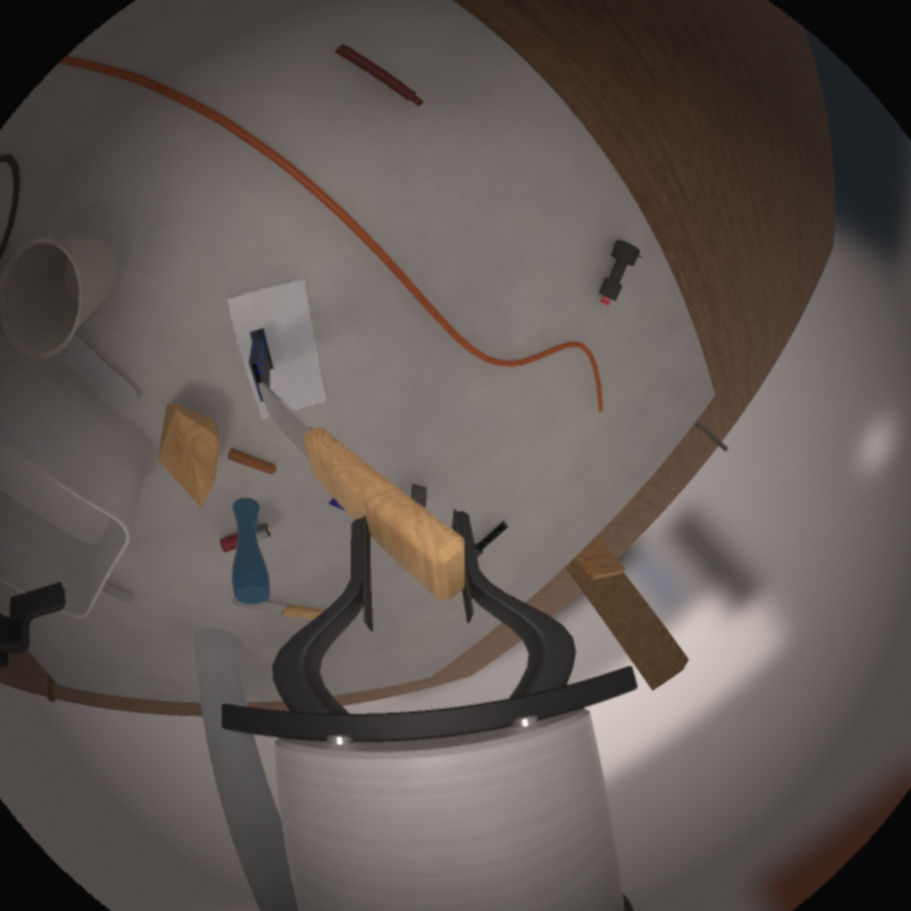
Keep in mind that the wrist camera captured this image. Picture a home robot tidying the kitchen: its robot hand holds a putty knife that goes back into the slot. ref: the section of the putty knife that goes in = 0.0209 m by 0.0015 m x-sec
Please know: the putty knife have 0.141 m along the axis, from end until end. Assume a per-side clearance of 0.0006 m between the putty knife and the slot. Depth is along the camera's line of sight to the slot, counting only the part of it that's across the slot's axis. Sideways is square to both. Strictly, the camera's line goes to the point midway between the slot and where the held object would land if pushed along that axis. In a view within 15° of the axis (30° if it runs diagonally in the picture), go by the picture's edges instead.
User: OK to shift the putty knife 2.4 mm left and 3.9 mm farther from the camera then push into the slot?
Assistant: No. That move goes the wrong way. Swing the putty knife's tail end 16.0 deg left and 12.6 deg farther from the camera, pivoting on its tip. Shift the putty knife 2.4 mm left and 3.9 mm closer to the camera. Then slide it straight in.
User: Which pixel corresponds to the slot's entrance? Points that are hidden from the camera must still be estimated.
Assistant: (259, 381)
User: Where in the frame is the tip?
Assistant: (262, 396)
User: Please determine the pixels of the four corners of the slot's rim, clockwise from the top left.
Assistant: (251, 364), (256, 362), (267, 398), (262, 399)
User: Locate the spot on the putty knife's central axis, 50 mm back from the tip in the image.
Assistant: (296, 430)
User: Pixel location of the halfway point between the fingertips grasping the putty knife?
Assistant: (410, 521)
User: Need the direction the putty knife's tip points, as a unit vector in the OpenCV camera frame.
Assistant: [-0.69, -0.43, 0.58]
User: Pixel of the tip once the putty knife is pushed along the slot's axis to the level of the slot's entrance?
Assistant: (263, 388)
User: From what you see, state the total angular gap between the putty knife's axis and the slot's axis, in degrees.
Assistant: 20.3 deg
